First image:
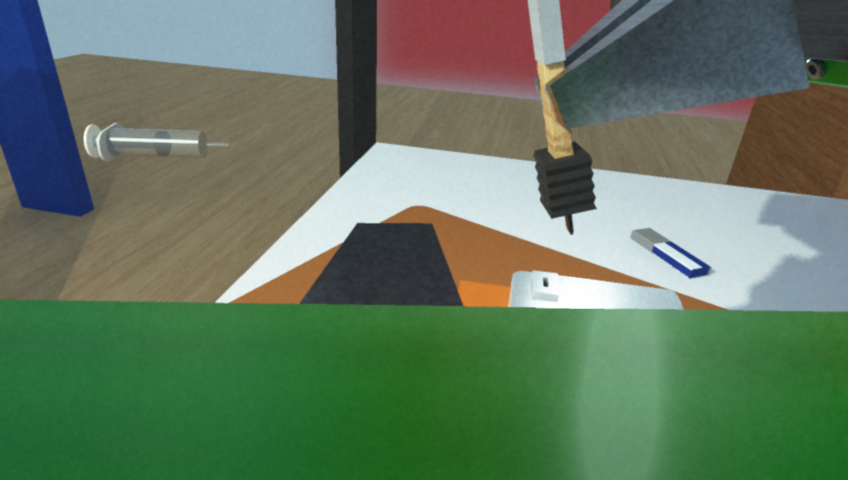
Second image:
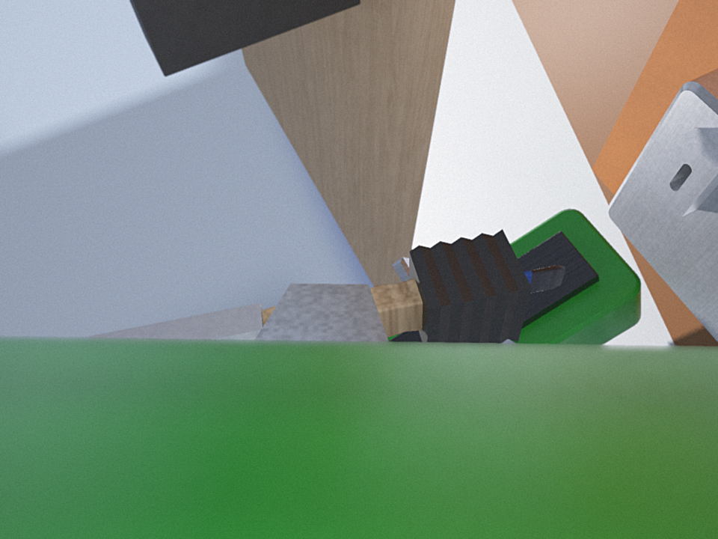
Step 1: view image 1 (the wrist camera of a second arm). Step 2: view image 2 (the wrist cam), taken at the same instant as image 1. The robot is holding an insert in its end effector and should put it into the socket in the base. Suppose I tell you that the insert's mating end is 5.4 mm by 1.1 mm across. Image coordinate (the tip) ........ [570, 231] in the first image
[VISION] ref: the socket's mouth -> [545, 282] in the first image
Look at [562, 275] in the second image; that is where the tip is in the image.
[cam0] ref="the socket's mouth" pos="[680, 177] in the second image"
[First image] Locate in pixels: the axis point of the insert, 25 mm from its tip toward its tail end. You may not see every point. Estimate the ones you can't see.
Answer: [560, 149]
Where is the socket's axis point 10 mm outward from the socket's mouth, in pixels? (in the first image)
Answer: [550, 255]
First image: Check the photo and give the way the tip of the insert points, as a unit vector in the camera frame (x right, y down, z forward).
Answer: [0.22, 0.88, 0.42]
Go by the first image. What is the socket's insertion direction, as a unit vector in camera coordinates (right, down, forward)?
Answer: [-0.05, 0.88, 0.48]
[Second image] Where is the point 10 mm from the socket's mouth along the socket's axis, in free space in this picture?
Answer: [630, 202]
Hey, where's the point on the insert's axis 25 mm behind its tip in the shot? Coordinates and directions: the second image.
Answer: [412, 305]
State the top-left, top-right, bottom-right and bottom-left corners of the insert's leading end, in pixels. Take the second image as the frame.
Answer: [563, 265], [565, 269], [560, 285], [558, 281]
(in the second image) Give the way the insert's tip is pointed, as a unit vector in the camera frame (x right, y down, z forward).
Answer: [0.98, -0.19, 0.07]
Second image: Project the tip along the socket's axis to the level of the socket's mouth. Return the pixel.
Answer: [671, 219]
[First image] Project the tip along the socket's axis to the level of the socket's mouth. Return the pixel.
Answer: [556, 297]
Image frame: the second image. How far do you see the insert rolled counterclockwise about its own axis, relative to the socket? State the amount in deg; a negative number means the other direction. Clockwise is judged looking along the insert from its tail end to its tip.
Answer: 12
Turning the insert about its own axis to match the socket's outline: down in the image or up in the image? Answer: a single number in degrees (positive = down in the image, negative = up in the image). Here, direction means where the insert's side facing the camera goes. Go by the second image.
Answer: 12
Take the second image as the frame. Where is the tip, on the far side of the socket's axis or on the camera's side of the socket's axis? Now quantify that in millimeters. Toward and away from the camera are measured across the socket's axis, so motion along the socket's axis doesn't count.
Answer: 6.7 mm to the far side
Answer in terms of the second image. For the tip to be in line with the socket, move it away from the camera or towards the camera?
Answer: Towards
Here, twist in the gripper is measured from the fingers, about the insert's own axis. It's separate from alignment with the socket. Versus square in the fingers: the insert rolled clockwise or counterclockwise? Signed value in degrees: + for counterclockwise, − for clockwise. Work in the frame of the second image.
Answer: -1
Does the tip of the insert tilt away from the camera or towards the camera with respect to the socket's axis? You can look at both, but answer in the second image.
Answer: Towards
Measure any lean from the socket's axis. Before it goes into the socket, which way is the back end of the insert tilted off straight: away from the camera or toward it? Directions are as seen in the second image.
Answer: The back end is tilted 5° away from the camera.
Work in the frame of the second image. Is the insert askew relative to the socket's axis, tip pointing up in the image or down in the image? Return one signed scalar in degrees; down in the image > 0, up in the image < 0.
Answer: 15
